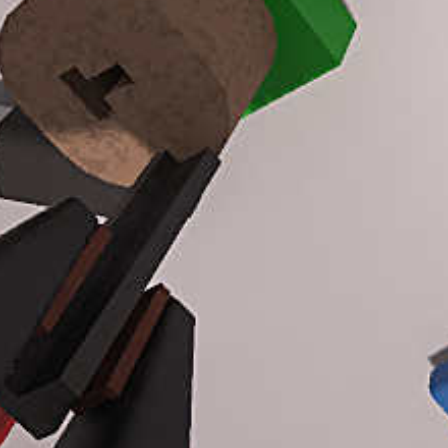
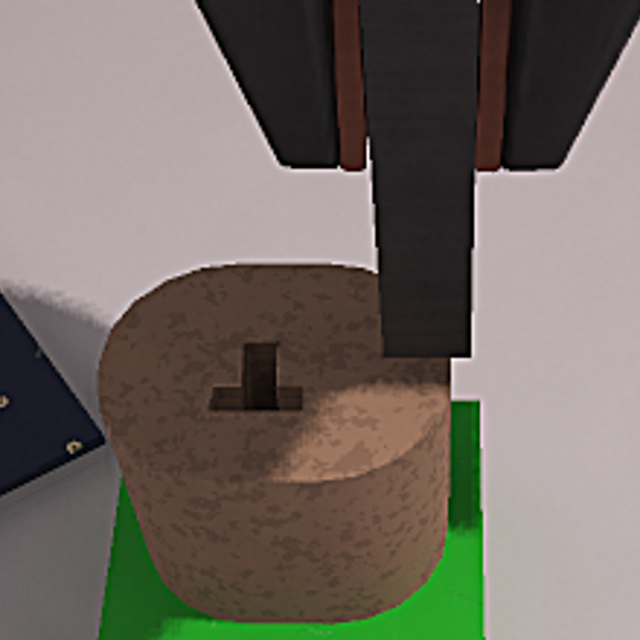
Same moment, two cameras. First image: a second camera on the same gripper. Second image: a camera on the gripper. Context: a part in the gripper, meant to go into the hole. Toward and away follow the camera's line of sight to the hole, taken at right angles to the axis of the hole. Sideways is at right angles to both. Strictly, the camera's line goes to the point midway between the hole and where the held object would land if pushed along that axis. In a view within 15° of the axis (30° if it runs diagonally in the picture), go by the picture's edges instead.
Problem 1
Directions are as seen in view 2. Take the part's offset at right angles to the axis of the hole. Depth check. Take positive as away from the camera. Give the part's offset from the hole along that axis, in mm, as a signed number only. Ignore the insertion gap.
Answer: +2.4

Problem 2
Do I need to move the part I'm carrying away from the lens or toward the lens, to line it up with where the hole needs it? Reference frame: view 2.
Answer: I need to move it toward the lens.

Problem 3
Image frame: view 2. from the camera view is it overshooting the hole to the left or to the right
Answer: to the right

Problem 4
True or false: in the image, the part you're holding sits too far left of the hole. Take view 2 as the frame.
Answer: False
